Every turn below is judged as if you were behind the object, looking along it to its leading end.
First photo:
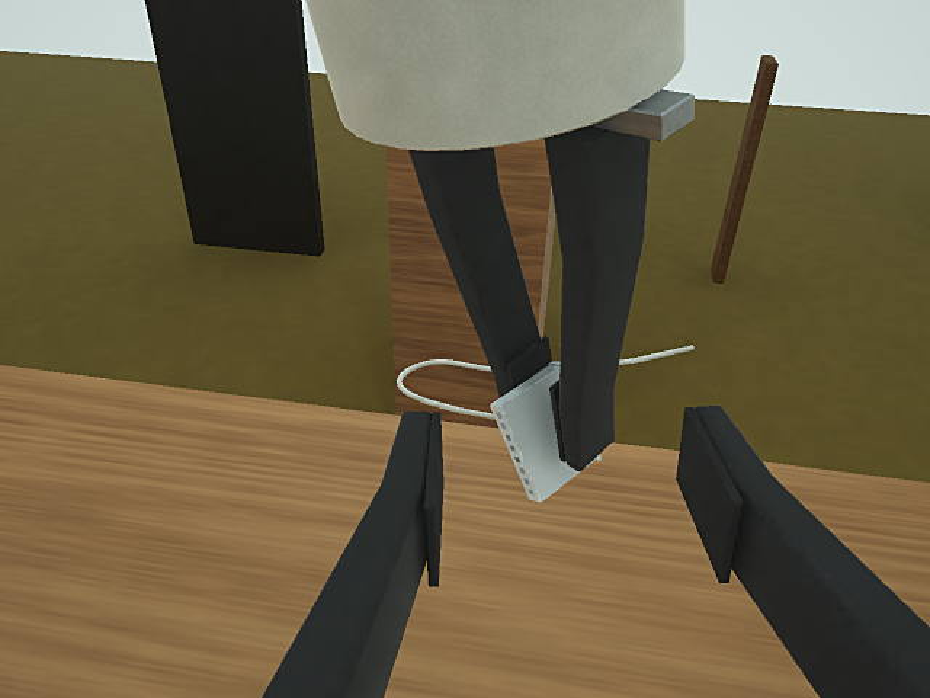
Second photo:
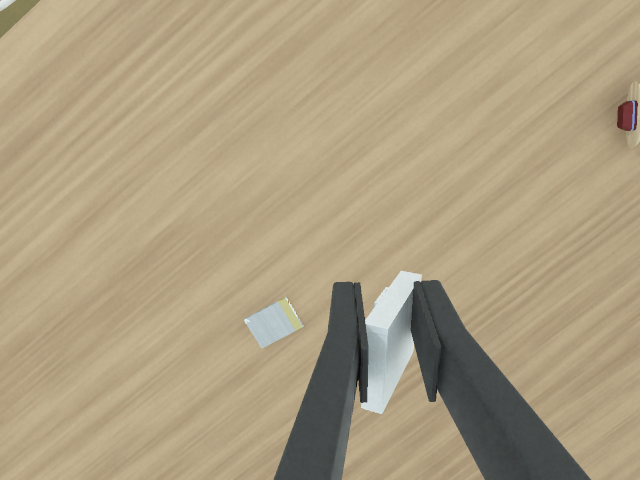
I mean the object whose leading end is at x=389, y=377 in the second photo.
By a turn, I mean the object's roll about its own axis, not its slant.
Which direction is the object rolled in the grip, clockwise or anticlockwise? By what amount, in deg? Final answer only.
Clockwise, 24°
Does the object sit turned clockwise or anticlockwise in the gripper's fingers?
Clockwise
